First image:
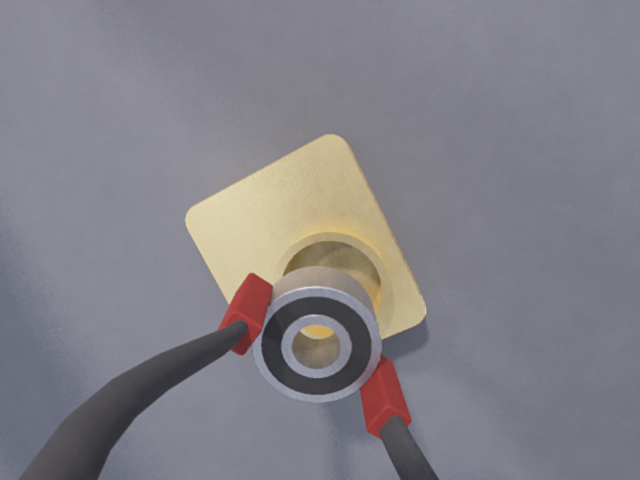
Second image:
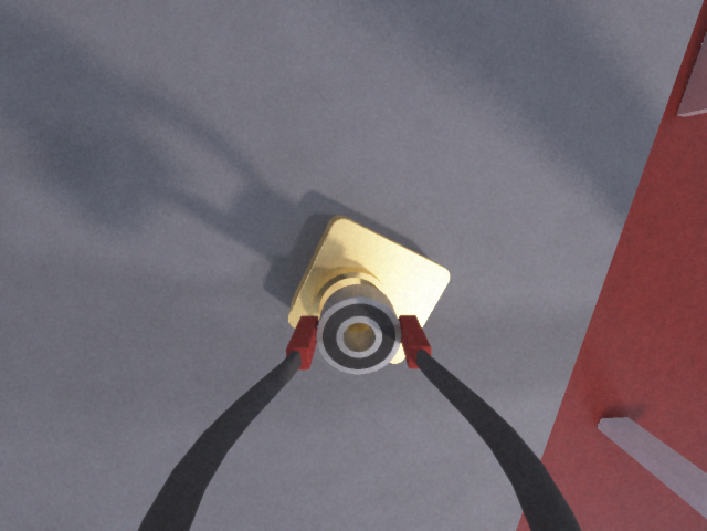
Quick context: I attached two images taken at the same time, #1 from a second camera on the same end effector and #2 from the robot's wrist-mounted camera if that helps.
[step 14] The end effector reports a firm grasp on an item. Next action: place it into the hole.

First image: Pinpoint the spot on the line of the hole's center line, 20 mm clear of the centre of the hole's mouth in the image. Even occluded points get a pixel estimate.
(325, 305)
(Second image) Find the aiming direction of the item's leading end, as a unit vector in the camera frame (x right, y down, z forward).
[-0.04, -0.25, 0.97]
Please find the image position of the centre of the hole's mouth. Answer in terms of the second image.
(352, 309)
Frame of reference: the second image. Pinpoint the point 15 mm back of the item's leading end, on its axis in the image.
(358, 332)
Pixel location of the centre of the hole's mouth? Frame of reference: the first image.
(330, 290)
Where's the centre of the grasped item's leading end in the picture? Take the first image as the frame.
(317, 319)
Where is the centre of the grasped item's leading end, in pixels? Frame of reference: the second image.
(358, 319)
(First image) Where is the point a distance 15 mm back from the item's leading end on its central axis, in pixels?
(316, 339)
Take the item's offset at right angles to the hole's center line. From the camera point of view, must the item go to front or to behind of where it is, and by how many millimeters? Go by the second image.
To behind, 4.7 mm
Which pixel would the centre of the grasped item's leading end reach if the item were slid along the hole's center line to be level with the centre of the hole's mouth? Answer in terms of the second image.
(352, 302)
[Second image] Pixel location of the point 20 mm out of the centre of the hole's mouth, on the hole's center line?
(357, 322)
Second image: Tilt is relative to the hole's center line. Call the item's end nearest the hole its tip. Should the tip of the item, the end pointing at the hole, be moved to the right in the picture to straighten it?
No
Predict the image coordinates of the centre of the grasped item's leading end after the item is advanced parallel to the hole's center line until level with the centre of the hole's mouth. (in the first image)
(325, 298)
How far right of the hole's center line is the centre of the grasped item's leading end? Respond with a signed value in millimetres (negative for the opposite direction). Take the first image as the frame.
-1.2
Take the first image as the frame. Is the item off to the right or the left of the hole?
It's off to the left.
